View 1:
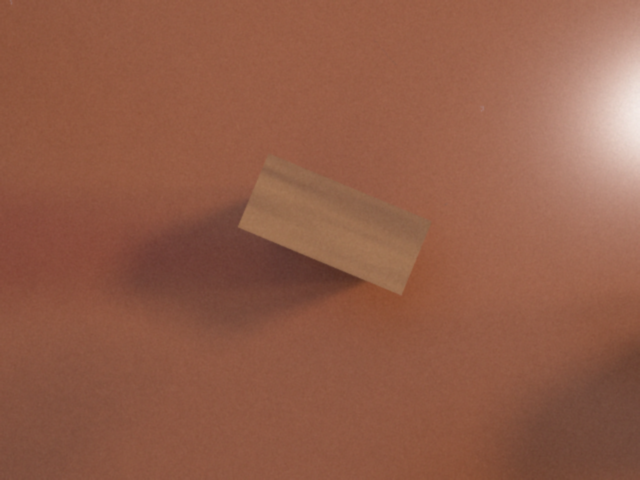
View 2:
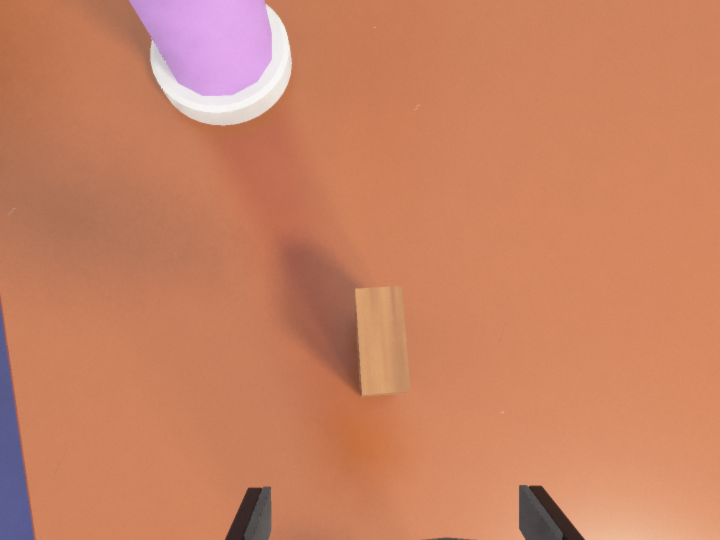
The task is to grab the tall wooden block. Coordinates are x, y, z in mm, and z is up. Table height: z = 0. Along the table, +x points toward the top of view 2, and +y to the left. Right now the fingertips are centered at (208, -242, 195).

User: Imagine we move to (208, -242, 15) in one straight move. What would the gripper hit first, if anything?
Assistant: Nothing
